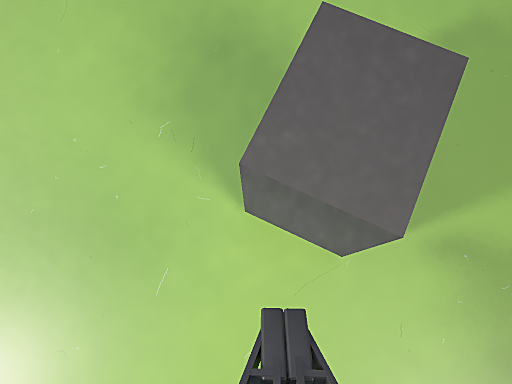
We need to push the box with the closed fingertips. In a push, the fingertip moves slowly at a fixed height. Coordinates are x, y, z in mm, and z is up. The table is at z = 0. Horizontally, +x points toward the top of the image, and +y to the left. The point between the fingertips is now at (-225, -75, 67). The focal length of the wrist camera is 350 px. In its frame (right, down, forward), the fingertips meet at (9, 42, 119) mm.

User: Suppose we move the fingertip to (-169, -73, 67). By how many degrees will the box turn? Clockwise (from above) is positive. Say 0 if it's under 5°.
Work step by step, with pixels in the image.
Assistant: The push goes from (282, 316) to (275, 161).
In the image, it goes mostly up.
The center of mass is at (333, 150). Projected to the push's height, it's at (348, 125).
The push's line passes left of the center of mass.
Pushing up, left of the center of mass, turns it clockwise.
Answer: 14
